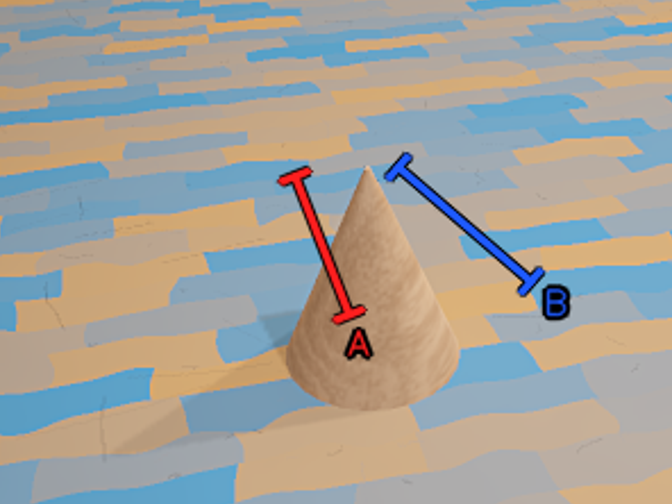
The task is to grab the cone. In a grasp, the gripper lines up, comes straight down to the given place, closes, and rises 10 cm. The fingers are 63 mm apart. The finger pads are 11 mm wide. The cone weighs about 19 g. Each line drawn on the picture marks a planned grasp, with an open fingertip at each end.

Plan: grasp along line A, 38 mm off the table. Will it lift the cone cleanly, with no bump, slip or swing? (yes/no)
no
